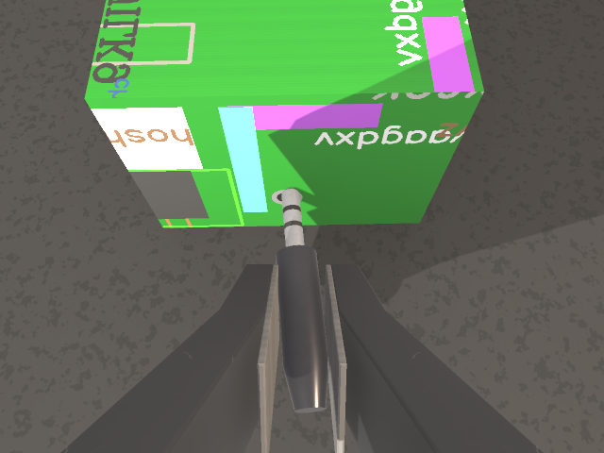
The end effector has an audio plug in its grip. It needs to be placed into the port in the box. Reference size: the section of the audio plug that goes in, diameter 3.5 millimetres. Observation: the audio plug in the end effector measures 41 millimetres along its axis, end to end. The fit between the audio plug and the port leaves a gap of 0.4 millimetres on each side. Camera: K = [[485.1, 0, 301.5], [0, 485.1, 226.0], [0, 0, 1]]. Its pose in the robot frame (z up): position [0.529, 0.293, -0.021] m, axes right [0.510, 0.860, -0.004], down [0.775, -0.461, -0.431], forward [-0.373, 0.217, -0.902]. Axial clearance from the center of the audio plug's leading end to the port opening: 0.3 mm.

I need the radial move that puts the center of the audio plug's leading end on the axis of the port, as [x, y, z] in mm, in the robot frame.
[-0.3, -0.6, -2.8]
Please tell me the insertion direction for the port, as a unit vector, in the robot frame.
[-0.87, 0.49, 0.00]
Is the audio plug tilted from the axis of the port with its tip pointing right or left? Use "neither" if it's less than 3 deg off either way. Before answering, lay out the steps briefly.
Tip at (290, 191)
30 mm back along its center line: (303, 339)
If it were straight, that would be at (291, 342)
The difference has a component of 11.8 px right
At about 5.83 px/mm, that's 11.8 / 5.83 = 2.0 mm
Its back end leans asin(2.0 / 30) = 4° that way, so its tip points left
So: Left
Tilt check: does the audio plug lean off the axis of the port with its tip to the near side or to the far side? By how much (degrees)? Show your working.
Tip at (290, 191)
30 mm back along its center line: (303, 339)
If it were straight, that would be at (291, 342)
The difference has a component of 2.4 px to the near side
At about 1.28 px/mm, that's 2.4 / 1.28 = 1.9 mm
Its back end leans asin(1.9 / 30) = 4° that way, so its tip points to the far side
So: Far side, 4 deg
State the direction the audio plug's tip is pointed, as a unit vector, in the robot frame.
[-0.90, 0.43, -0.06]
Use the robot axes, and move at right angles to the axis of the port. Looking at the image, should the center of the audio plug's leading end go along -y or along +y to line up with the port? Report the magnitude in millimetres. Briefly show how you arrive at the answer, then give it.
Move right ≈ -0.6 mm, along [0.49, 0.87, -0.02]
Move to the far side ≈ 2.8 mm, along [-0.01, -0.02, -1.00]
y: -0.6 × 0.87 + 2.8 × -0.02 = -0.6 mm
So: -y, 0.6 mm
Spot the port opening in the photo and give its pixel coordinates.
(287, 197)
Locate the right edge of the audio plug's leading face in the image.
(296, 191)
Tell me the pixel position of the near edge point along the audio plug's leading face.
(290, 188)
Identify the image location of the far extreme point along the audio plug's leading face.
(290, 194)
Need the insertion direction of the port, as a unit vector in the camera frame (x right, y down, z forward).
[-0.02, -0.90, 0.43]
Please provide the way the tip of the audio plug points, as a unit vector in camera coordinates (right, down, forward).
[-0.09, -0.87, 0.48]
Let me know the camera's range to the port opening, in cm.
10.0 cm
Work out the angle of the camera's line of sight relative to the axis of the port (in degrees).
61 deg
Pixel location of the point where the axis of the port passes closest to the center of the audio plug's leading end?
(287, 198)
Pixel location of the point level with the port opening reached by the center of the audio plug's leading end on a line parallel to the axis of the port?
(290, 190)
